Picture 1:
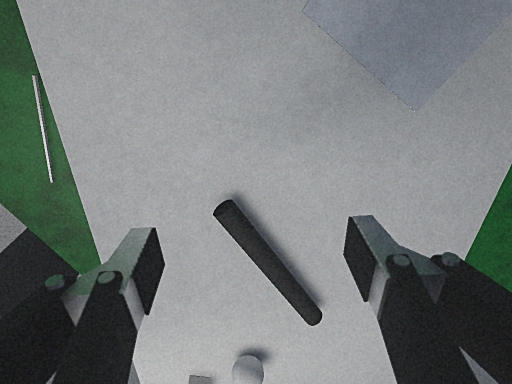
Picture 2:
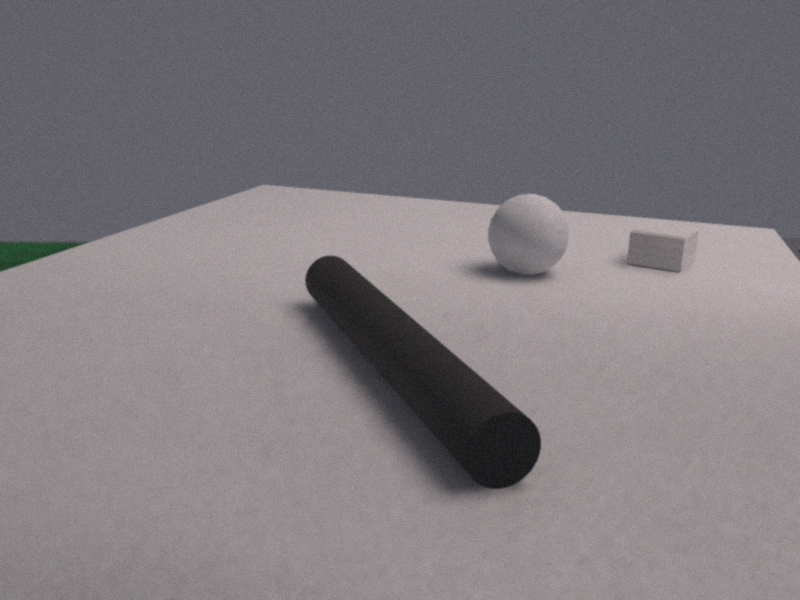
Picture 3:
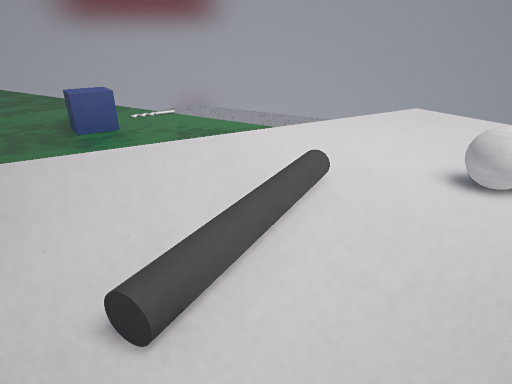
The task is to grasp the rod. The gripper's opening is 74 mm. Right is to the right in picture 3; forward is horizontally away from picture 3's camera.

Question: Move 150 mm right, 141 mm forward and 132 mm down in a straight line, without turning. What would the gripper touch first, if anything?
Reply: The table
